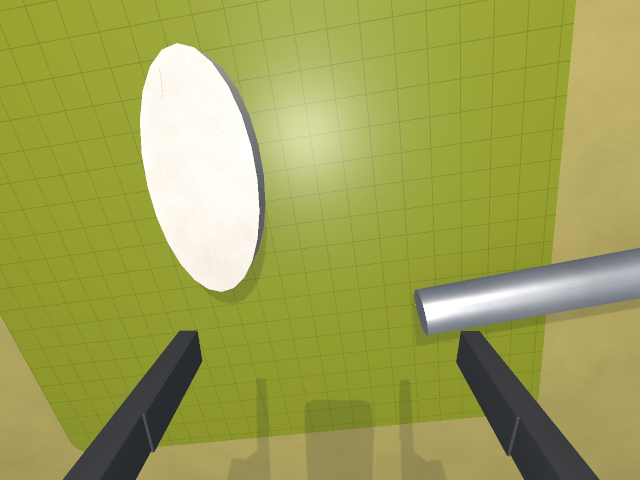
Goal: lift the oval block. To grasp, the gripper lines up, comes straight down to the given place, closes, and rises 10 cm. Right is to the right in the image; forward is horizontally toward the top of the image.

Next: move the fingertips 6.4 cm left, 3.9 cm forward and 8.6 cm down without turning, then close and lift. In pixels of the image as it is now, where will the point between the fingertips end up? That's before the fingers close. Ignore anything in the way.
(207, 179)

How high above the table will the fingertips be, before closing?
0.7 cm

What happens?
It's held firmly, and lifts cleanly.

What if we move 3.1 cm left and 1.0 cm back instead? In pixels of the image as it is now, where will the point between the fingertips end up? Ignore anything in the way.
(235, 371)

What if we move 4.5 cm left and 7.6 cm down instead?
(244, 254)
